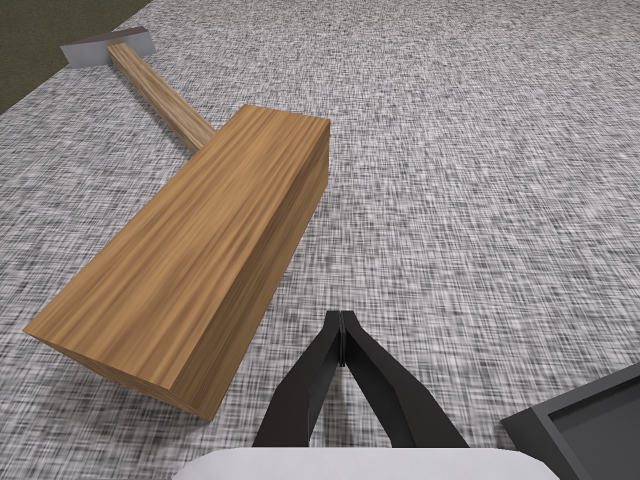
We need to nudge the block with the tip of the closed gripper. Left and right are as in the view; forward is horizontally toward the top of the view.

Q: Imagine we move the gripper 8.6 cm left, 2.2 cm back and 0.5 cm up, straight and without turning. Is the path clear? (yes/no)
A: no

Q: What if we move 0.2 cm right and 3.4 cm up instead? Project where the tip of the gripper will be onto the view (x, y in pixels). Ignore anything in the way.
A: (350, 288)
